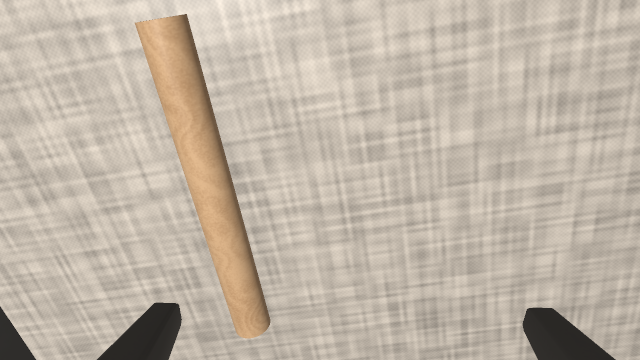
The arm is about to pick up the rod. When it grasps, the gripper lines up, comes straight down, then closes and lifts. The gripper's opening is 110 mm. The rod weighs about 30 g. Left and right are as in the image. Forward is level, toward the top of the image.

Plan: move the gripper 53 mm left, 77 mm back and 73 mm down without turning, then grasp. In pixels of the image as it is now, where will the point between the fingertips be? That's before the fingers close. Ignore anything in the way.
[246, 322]

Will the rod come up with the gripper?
Yes
